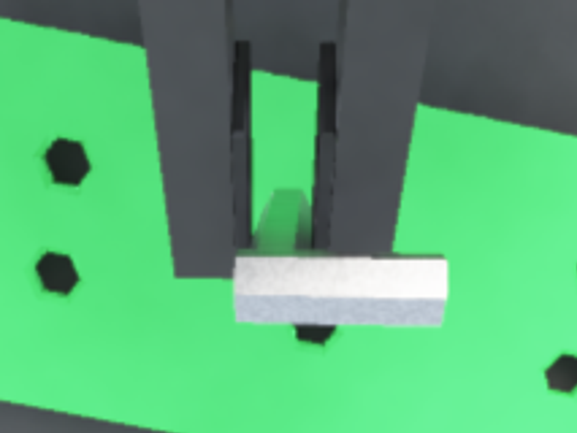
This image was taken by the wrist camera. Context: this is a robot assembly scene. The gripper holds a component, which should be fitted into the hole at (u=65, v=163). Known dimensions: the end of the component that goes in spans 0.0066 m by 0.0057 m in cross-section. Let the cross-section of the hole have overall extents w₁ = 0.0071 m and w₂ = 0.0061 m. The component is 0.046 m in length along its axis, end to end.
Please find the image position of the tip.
(288, 211)
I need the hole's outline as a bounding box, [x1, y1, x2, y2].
[40, 137, 89, 189]
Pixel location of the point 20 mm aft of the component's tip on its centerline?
(282, 240)
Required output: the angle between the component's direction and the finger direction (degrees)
49.6
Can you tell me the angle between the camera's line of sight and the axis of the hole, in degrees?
14.3
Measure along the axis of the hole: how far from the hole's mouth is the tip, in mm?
Can't tell exactly when looking along the axis: roughly 6 to 23 mm. A side view would settle it.
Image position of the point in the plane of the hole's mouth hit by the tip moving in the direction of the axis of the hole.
(290, 197)
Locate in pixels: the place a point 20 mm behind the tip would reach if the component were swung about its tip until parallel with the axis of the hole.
(282, 240)
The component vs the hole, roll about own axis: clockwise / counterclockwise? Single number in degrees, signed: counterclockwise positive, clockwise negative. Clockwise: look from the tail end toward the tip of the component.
10.0
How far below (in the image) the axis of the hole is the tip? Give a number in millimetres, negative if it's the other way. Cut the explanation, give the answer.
4.2
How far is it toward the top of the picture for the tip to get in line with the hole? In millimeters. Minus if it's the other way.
4.2
